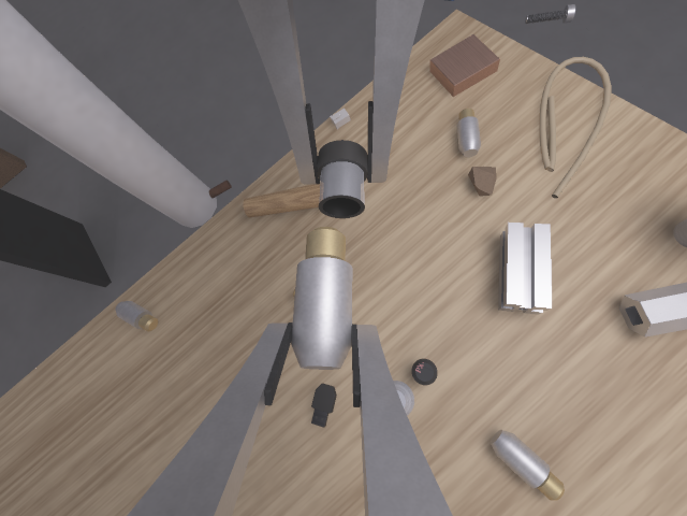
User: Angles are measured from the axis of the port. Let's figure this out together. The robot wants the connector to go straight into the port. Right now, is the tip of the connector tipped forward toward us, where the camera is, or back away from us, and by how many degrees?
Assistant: Back away from us, 2 degrees.
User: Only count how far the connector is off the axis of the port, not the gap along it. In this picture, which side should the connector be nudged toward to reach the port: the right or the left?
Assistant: It should be nudged toward the right.
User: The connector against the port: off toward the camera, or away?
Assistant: toward the camera
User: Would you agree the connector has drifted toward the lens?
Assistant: Yes
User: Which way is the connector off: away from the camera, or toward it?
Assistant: toward
